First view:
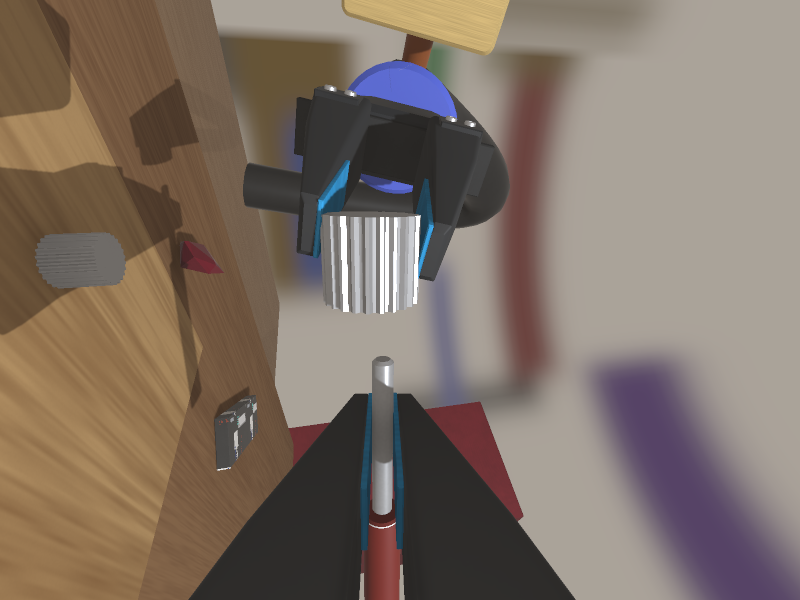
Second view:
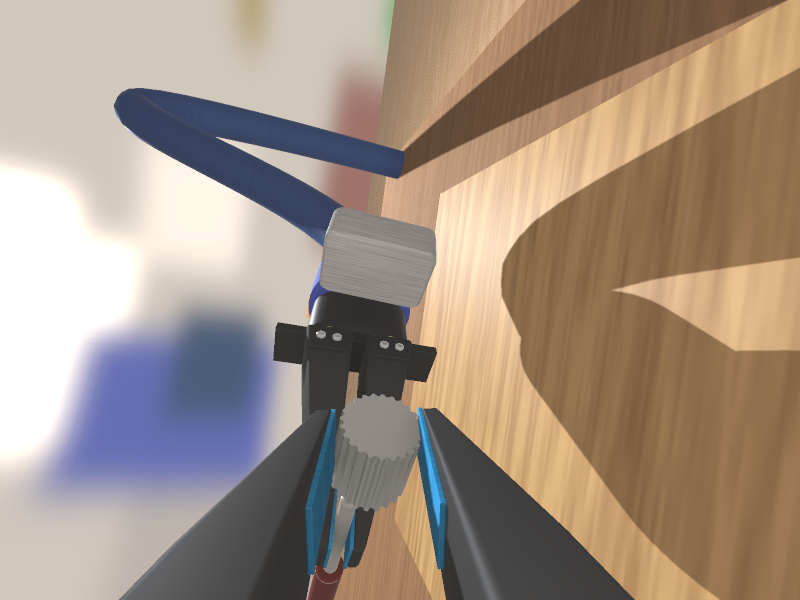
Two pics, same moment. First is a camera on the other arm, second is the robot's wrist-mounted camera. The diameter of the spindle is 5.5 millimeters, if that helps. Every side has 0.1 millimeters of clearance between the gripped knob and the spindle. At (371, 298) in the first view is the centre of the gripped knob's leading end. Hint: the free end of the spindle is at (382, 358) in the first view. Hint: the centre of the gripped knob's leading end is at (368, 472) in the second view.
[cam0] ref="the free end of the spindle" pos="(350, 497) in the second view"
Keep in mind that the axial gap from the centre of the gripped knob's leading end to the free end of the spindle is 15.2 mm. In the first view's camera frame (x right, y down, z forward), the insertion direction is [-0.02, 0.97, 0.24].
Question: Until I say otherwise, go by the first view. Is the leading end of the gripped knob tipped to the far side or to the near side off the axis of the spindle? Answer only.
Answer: Far side
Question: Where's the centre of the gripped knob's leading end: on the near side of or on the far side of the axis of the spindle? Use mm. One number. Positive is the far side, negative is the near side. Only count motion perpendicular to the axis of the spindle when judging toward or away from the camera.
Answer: 1.2
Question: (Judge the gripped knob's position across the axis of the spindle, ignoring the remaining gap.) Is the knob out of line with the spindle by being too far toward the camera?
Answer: No
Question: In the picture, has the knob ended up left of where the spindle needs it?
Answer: Yes
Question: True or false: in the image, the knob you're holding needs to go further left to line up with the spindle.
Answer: False
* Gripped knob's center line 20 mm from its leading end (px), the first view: (370, 214)
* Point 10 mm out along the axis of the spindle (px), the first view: (383, 320)
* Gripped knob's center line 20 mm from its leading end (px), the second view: (382, 424)
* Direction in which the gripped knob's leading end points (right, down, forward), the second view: [-0.23, 0.87, 0.44]
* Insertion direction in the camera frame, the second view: [-0.23, 0.84, 0.49]
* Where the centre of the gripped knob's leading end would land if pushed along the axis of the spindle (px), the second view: (358, 502)
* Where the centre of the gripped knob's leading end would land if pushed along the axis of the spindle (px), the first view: (371, 357)
